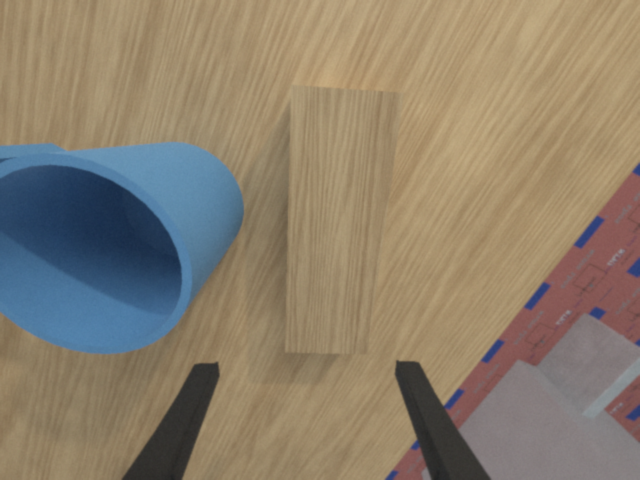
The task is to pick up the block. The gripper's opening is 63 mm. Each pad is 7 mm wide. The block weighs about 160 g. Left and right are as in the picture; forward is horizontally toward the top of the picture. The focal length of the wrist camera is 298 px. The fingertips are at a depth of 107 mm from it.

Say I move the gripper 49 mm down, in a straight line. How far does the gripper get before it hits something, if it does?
All the way
